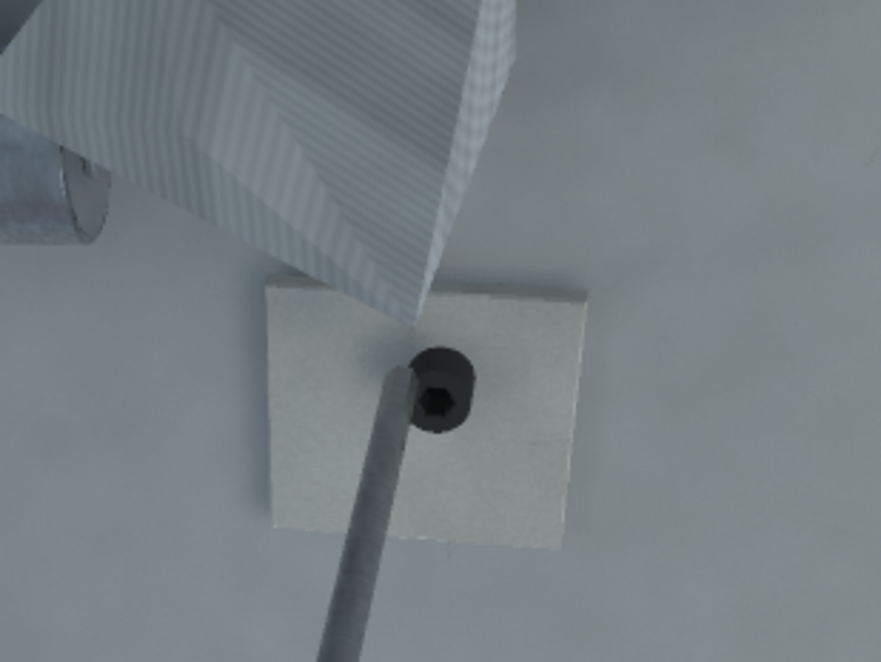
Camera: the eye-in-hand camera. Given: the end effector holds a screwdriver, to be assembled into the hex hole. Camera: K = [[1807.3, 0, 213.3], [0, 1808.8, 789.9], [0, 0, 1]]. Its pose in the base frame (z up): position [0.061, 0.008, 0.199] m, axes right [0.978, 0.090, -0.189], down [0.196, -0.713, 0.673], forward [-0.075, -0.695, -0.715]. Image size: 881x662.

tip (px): (402, 378)
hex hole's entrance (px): (436, 402)
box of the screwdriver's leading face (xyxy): [386, 364, 418, 392]
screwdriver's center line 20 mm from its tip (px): (380, 473)
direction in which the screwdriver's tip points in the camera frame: [0.19, -0.68, 0.71]
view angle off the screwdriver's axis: 31 degrees
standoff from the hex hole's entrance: 3.5 mm
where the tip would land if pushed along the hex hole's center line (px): (405, 363)
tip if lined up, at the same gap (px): (433, 418)

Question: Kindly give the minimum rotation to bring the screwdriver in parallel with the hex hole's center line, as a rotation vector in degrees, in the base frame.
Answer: [0, 0, 0]

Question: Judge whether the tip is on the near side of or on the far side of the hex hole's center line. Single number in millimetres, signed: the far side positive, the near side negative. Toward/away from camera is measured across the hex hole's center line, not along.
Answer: -4.4

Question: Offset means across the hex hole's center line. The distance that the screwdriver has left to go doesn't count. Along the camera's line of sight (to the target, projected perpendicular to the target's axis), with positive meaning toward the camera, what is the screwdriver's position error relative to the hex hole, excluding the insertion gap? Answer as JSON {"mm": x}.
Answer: {"mm": 4.4}

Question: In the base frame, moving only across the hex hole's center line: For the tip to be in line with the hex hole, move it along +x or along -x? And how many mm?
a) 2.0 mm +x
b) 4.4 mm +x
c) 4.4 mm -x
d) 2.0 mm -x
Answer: b

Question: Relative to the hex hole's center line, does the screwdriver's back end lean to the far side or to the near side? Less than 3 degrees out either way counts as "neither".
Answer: neither

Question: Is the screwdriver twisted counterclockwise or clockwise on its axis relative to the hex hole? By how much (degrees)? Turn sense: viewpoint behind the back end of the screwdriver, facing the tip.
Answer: 8 degrees clockwise
